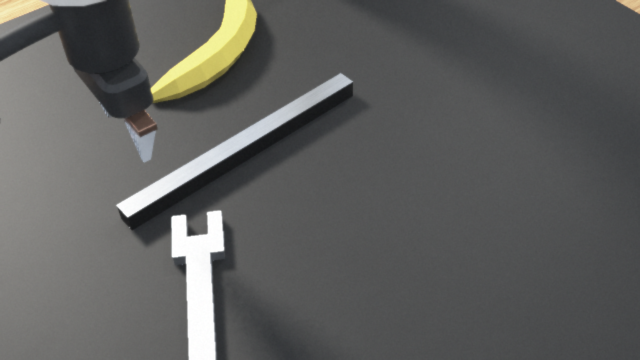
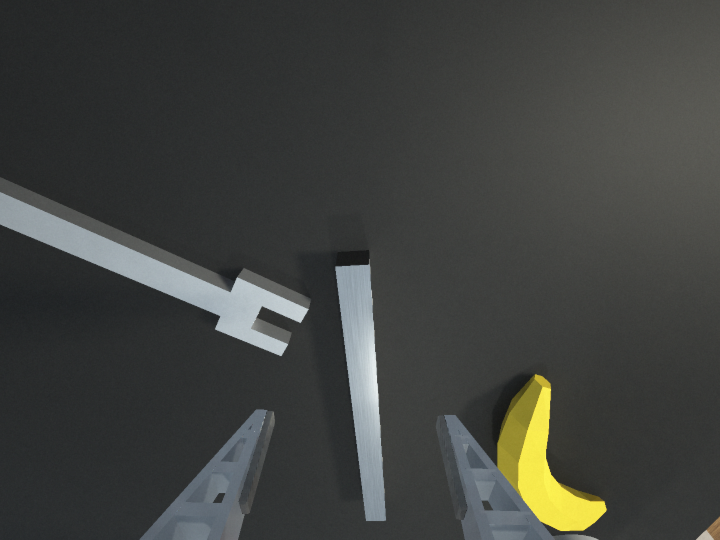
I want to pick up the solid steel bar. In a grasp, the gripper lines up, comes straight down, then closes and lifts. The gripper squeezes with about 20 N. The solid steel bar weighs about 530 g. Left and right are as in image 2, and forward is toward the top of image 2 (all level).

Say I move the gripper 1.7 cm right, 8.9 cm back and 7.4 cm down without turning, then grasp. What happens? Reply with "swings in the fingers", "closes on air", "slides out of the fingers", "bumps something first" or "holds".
holds

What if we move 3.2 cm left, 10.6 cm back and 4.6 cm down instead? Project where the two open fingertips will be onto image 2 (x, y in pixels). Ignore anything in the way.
(263, 464) and (349, 467)

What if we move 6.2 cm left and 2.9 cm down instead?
(143, 352) and (272, 355)

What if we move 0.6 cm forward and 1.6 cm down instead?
(283, 364) and (429, 368)

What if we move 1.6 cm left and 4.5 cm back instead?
(249, 492) and (384, 495)

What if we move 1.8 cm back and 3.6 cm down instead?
(299, 373) and (416, 376)

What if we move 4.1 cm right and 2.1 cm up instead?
(408, 486) and (606, 491)

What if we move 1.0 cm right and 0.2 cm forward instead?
(304, 412) and (467, 417)
